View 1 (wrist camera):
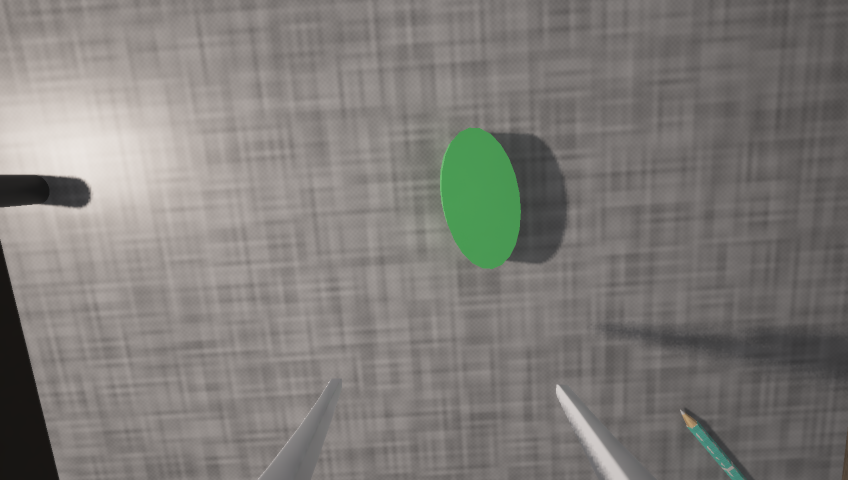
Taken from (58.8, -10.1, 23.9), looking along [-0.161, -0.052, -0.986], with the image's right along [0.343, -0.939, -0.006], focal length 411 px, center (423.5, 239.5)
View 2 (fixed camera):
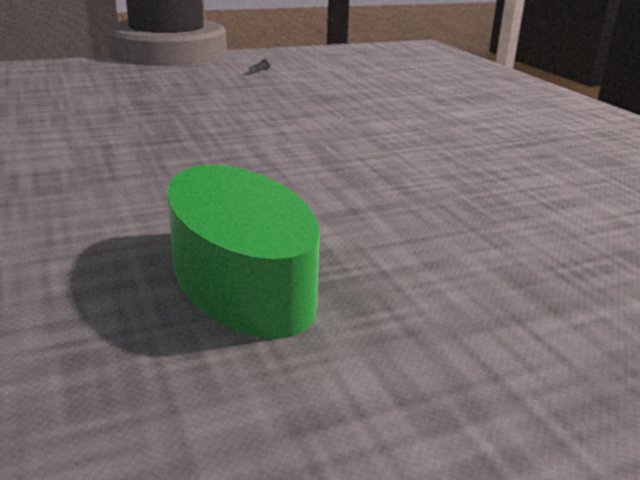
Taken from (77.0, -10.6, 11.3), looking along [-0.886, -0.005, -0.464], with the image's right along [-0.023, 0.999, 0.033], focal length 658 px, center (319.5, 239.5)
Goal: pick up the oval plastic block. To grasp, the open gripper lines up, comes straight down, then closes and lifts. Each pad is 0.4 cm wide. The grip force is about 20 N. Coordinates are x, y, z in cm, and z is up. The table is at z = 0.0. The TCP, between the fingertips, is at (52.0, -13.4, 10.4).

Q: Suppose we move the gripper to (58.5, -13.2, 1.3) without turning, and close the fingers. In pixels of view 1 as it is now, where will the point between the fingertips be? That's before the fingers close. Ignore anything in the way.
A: (479, 195)

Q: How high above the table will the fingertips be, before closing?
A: 1.3 cm

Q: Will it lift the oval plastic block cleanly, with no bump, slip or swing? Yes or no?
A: Yes
